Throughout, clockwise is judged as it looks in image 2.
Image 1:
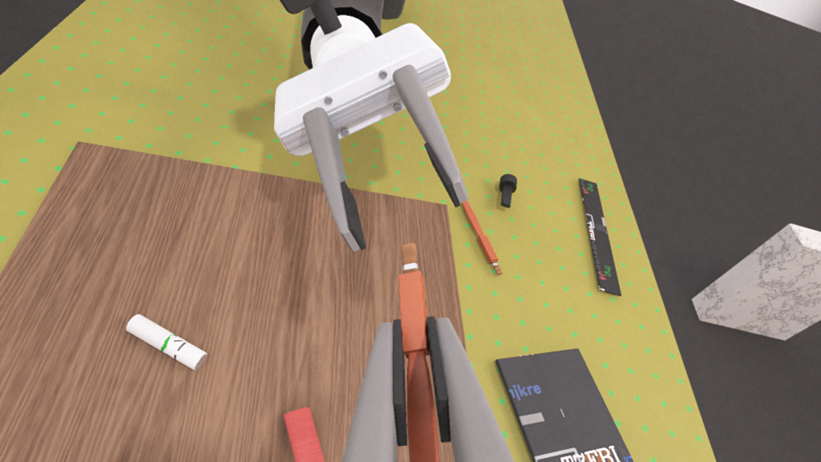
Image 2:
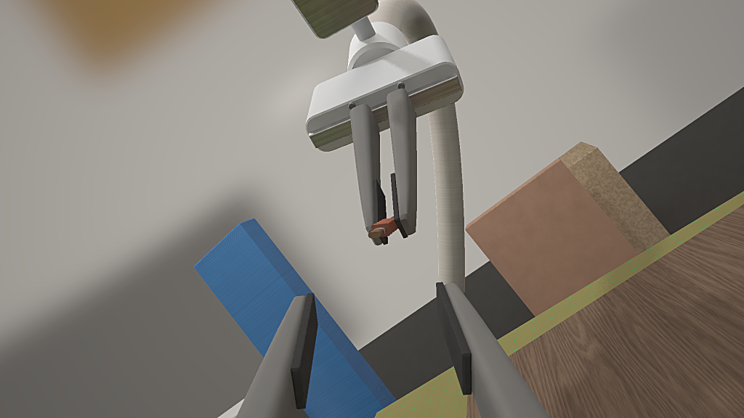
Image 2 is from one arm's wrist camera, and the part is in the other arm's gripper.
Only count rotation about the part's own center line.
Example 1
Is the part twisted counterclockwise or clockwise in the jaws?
Clockwise
